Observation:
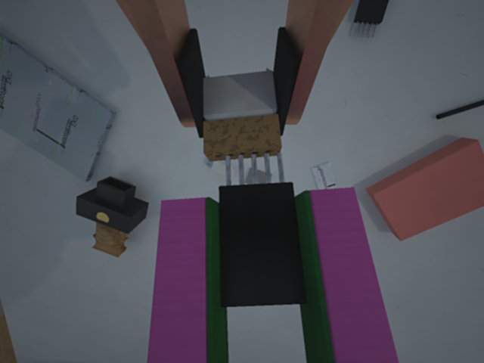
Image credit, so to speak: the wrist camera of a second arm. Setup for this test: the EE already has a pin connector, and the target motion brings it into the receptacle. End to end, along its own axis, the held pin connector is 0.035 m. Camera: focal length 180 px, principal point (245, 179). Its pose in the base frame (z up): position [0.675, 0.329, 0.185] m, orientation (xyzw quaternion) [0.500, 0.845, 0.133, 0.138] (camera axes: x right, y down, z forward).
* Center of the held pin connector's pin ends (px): (253, 155)
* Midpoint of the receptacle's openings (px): (243, 154)
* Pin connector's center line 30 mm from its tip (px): (261, 276)
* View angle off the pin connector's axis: 69°
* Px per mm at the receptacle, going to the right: 3.5
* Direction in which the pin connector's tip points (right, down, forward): [-0.05, -0.97, 0.24]
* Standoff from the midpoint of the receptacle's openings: 1.3 mm
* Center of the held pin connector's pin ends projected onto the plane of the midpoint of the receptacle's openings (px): (253, 150)

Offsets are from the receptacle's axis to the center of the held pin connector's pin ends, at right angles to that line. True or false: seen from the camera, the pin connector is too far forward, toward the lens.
True

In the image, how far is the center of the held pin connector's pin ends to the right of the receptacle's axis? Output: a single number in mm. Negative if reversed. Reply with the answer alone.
2.8

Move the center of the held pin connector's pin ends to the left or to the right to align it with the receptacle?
Left

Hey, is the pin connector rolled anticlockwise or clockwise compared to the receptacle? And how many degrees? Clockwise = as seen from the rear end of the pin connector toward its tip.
Clockwise, 2°

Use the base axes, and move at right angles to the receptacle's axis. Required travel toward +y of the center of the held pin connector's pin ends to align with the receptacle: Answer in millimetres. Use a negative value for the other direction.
-1.9

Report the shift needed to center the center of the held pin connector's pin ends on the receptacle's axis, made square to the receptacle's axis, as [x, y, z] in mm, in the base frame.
[2.5, -1.9, -1.3]

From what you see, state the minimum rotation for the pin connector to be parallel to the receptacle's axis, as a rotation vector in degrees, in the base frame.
[0, 0, 1]

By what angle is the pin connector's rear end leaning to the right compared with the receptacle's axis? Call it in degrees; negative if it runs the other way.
-1

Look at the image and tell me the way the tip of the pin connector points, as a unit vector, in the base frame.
[-0.67, -0.47, -0.57]
